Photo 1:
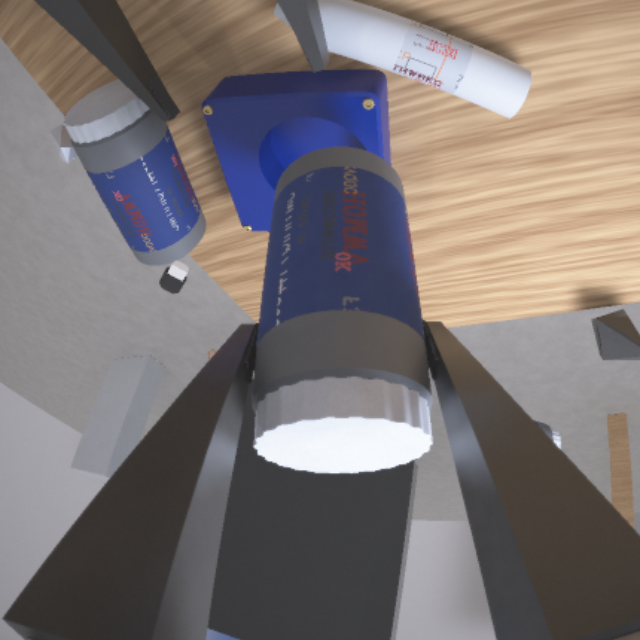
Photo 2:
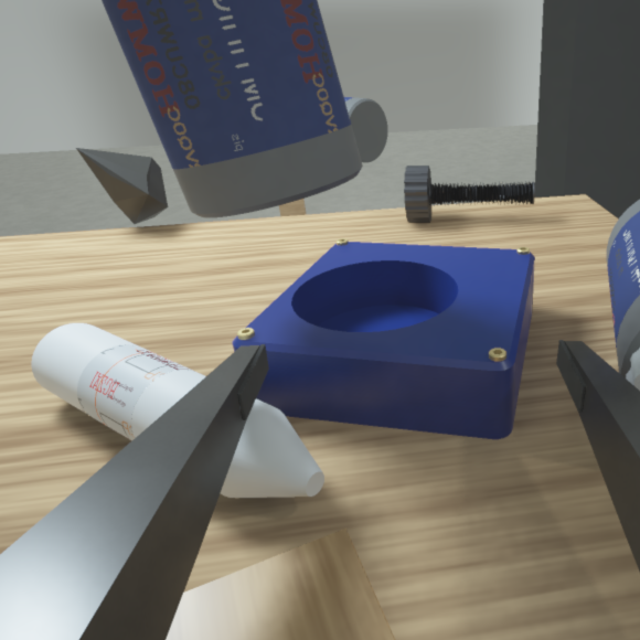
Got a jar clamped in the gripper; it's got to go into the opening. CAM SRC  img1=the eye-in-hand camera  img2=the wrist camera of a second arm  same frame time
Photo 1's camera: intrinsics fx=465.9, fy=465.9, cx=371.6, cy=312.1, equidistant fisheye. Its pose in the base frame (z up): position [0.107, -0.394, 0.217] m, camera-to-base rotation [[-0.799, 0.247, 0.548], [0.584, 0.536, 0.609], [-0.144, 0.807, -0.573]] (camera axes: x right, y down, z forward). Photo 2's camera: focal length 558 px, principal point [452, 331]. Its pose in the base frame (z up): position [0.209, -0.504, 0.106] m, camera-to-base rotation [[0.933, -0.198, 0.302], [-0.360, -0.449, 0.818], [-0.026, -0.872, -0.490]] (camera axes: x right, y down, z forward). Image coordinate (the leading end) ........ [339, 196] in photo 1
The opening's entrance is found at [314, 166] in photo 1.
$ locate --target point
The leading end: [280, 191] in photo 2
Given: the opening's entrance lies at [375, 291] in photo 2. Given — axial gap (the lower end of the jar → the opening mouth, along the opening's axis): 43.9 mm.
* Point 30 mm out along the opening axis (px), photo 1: [301, 201]
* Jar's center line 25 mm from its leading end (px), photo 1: [339, 234]
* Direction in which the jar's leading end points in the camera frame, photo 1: [-0.05, -0.82, 0.57]
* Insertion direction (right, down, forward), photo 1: [0.14, -0.81, 0.57]
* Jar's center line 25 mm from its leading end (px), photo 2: [254, 116]
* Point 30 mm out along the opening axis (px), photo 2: [368, 219]
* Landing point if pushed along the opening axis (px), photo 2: [301, 305]
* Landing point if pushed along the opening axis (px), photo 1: [355, 144]
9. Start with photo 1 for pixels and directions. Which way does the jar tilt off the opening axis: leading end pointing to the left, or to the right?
Left
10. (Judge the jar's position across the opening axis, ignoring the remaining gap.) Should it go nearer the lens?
No
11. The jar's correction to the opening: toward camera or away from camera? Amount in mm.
Away from camera, 24.0 mm.
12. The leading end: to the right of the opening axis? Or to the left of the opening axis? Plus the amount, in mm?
Right, 17.2 mm
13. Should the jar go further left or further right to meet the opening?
left
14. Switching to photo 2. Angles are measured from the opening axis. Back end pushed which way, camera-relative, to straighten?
Toward the camera.
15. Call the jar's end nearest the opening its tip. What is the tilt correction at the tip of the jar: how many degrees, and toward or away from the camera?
6° away from the camera
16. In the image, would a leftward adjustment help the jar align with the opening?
No
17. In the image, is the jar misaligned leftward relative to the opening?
Yes
